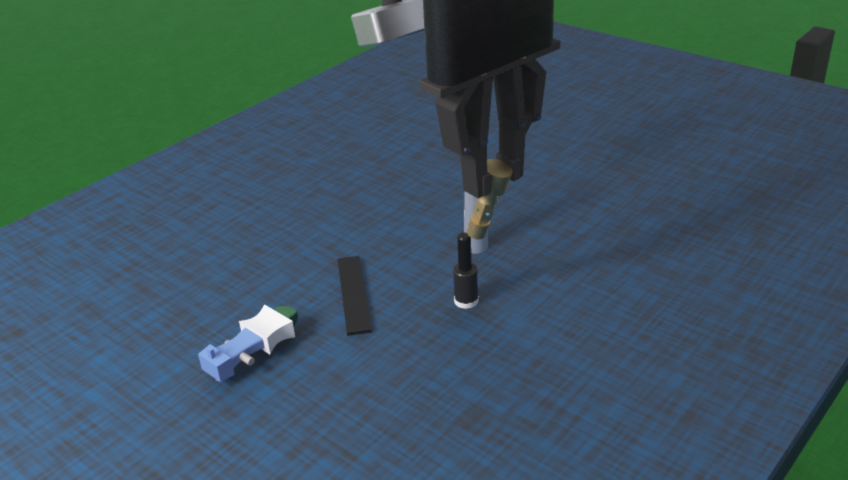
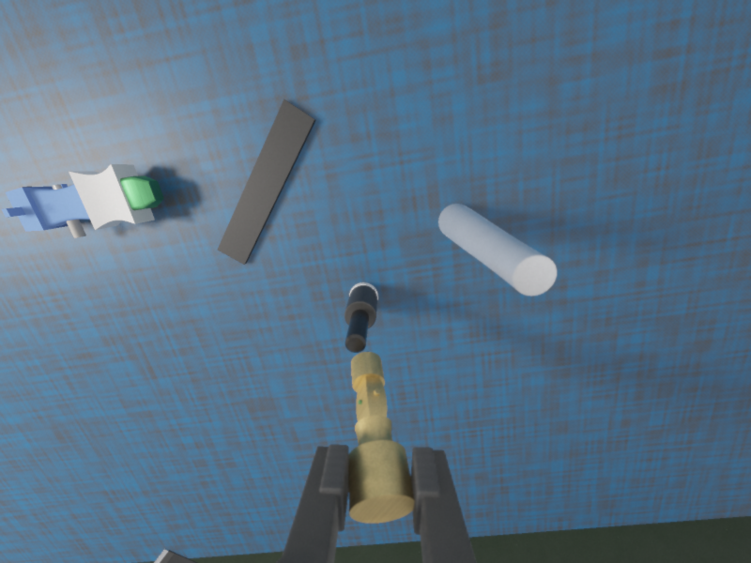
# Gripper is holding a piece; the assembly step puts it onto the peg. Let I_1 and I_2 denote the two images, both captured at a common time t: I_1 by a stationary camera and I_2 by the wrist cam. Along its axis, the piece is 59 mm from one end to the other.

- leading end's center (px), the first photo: (475, 233)
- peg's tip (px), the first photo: (464, 235)
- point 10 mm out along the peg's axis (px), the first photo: (463, 223)
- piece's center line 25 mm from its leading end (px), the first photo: (484, 206)
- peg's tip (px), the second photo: (355, 344)
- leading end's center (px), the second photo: (366, 361)
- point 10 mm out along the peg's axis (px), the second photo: (353, 357)
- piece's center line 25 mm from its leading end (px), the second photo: (371, 410)
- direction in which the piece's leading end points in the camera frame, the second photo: [-0.11, -0.56, 0.82]
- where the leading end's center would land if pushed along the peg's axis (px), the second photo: (366, 358)
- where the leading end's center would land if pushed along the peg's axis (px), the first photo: (475, 236)
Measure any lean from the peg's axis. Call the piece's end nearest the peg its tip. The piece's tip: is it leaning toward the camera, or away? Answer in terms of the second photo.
toward
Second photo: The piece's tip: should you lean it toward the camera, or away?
away
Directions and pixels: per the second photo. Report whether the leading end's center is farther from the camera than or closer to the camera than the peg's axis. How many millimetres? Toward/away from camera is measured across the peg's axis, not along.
6.4 mm farther
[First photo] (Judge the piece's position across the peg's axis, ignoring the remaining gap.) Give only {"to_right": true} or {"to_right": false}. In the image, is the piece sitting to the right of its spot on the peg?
{"to_right": true}
